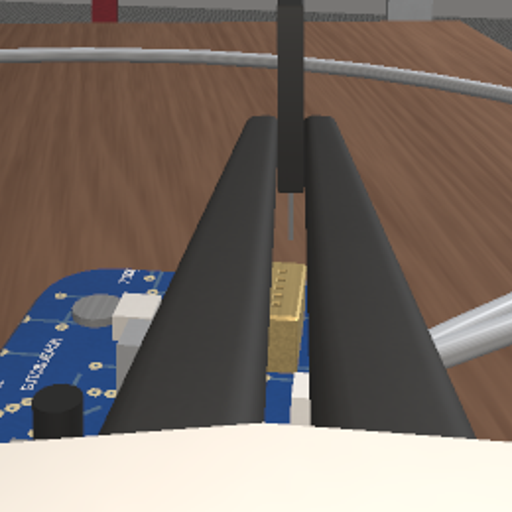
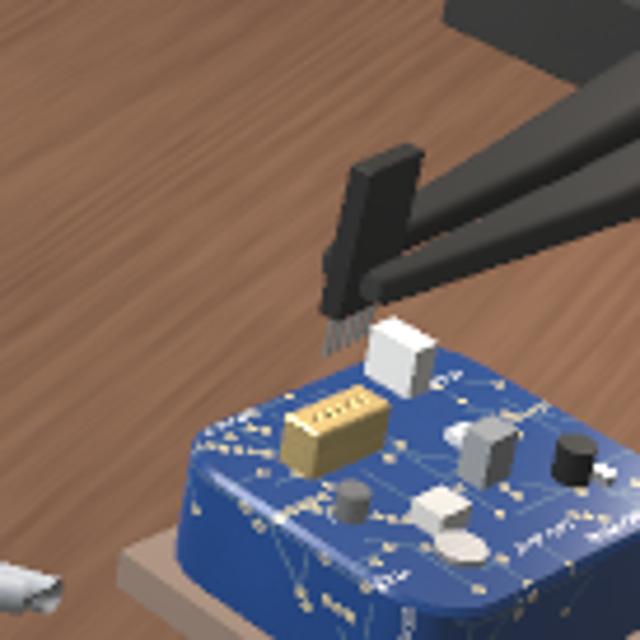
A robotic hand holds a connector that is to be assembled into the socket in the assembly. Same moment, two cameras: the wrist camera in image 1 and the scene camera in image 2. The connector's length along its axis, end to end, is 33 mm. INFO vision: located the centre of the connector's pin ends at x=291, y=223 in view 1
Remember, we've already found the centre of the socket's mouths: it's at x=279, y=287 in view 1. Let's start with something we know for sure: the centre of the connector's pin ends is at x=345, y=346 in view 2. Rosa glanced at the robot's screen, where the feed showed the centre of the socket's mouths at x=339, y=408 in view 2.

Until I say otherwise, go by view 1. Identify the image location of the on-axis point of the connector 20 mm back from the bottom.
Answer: x=291, y=87
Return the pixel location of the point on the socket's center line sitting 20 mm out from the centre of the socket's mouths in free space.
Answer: x=283, y=155
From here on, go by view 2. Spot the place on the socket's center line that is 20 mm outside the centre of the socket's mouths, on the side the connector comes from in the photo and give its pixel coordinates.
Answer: x=360, y=296
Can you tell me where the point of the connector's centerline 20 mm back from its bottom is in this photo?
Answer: x=371, y=233
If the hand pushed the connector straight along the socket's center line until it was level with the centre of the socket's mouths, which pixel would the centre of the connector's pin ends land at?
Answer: x=335, y=403
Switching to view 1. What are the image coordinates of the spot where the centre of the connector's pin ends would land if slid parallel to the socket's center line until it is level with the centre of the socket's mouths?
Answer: x=288, y=290
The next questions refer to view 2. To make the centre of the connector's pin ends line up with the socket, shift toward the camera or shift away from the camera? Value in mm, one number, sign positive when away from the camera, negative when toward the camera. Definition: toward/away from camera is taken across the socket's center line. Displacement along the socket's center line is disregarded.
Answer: -1.3
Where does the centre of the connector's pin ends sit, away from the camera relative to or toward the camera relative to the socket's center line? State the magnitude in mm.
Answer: Away, 1.3 mm
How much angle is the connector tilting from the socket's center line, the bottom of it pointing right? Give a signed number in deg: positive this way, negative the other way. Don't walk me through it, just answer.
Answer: -2
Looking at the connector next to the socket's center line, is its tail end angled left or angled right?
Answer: Right
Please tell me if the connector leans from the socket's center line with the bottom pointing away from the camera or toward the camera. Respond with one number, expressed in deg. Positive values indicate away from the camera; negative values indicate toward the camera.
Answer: 0
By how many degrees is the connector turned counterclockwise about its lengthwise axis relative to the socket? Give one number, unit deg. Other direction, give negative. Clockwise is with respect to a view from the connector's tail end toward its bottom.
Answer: +4
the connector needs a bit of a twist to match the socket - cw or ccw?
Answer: cw
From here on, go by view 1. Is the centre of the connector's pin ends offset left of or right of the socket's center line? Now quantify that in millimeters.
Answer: Right, 1.4 mm
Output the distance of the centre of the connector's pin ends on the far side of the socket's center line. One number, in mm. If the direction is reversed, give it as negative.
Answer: -0.7
